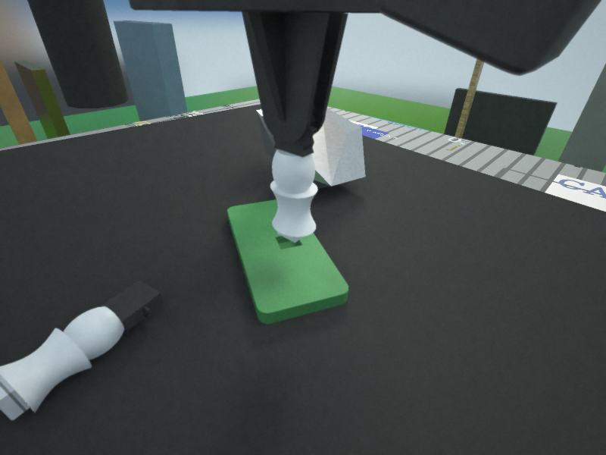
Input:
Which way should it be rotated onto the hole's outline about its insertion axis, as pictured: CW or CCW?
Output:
CW

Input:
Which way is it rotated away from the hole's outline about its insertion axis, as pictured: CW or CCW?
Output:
CCW

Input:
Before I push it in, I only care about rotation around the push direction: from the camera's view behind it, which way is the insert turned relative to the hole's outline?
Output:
Counterclockwise

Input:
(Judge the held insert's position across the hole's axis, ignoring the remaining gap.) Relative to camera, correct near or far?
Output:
Far

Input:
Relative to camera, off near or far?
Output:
Near

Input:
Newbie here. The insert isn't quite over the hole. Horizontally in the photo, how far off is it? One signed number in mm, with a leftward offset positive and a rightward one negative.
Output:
-3.0 mm

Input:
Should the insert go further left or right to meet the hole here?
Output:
left

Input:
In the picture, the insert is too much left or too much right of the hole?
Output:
Too much right
